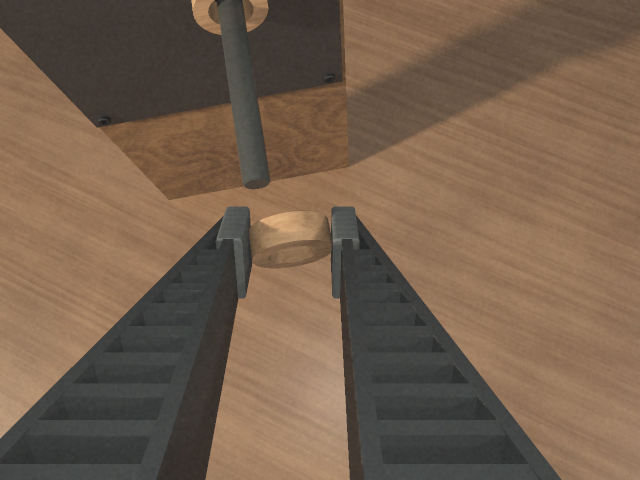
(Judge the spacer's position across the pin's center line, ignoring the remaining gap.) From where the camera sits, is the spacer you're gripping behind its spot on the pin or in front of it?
Behind
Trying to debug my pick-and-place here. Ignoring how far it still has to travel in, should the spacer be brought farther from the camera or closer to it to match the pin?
Closer
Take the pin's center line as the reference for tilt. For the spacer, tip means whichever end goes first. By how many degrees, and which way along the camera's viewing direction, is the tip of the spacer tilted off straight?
3° away from the camera
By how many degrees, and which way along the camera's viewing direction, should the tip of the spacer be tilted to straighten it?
3° toward the camera
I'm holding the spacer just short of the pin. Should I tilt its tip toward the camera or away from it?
Toward the camera.
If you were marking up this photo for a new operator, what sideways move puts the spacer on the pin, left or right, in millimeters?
Left, 6.5 mm
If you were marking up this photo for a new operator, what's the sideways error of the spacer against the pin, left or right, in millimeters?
Right, 6.5 mm
